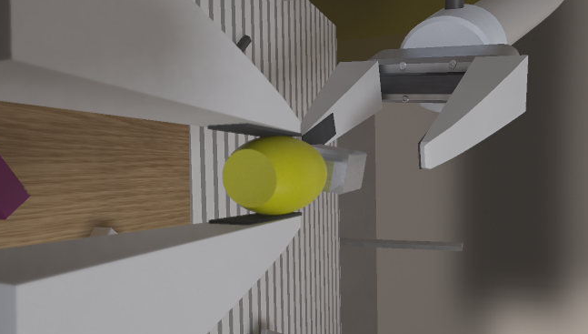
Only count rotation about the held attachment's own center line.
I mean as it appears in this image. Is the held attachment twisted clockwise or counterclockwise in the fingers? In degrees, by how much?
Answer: clockwise, 11 degrees
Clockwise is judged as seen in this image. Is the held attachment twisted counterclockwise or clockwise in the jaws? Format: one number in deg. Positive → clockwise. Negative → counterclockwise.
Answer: +11
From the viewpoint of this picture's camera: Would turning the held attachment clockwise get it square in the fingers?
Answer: no
